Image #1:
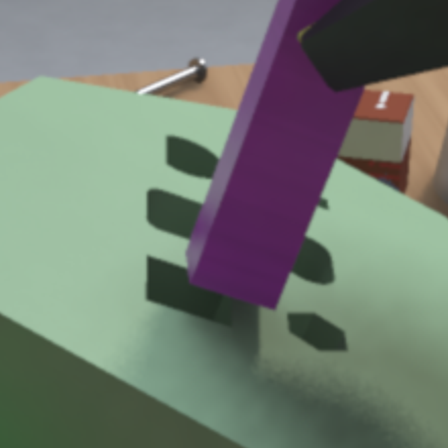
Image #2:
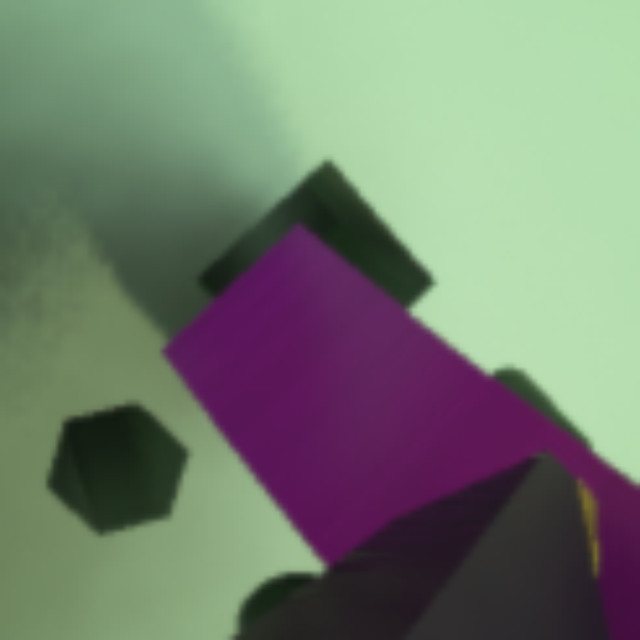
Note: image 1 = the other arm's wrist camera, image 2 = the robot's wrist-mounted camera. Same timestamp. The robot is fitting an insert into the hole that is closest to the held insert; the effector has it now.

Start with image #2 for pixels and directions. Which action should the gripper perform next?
Swing the insert's rear end 6 degrees left and 7 degrees up in the image, pivoting on its leading end. Shift the insert 0.0046 m right and 0.0045 m up in the image. Then push it straight in.
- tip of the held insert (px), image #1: (229, 281)
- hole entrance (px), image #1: (188, 290)
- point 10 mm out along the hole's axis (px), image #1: (207, 244)
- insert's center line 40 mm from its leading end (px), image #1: (310, 71)
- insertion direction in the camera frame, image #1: [-0.36, 0.74, 0.56]
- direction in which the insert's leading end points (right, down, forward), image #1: [-0.35, 0.84, 0.42]
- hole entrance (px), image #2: (319, 282)
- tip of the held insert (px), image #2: (285, 346)
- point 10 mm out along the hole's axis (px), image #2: (354, 310)
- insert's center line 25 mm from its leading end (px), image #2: (419, 480)
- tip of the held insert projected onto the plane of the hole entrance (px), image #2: (272, 333)
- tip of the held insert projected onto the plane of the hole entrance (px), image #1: (221, 299)
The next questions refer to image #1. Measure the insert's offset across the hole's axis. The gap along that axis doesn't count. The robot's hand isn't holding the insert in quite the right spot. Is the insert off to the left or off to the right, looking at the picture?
It's off to the right.
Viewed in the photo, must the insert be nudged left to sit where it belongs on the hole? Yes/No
Yes
